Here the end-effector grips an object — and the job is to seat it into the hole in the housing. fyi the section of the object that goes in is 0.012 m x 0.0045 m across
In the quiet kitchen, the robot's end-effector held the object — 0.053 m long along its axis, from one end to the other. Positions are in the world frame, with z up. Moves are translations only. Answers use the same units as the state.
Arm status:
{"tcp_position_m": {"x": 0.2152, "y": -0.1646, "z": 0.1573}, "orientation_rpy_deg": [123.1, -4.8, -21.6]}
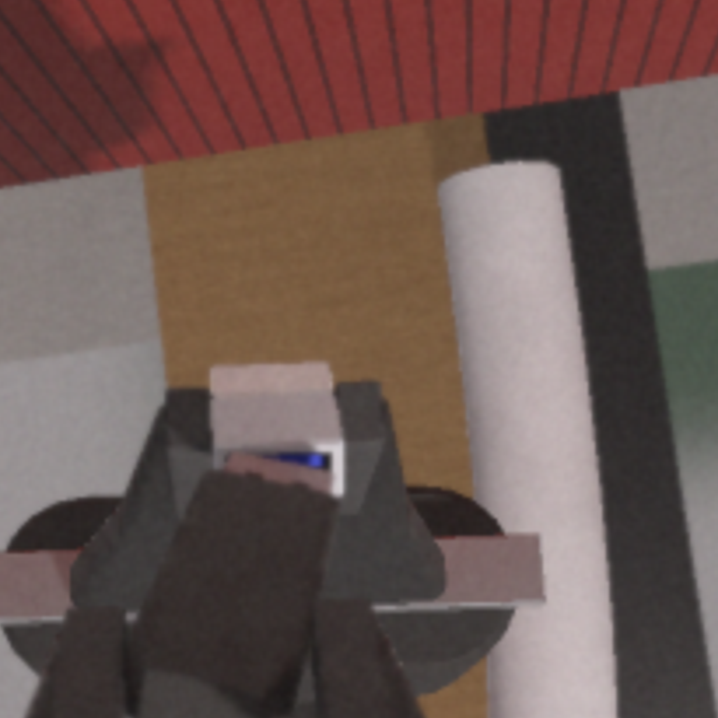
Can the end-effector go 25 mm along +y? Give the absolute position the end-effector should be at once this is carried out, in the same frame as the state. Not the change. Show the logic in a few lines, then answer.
Now at {"x": 0.2152, "y": -0.1646, "z": 0.1573}
Move by {"x": 0.0000, "y": 0.0250, "z": 0.0000}
x: 0.2152 + 0.0000 = 0.2152
y: -0.1646 + 0.0250 = -0.1396
z: 0.1573 + 0.0000 = 0.1573
Final answer: {"x": 0.2152, "y": -0.1396, "z": 0.1573}
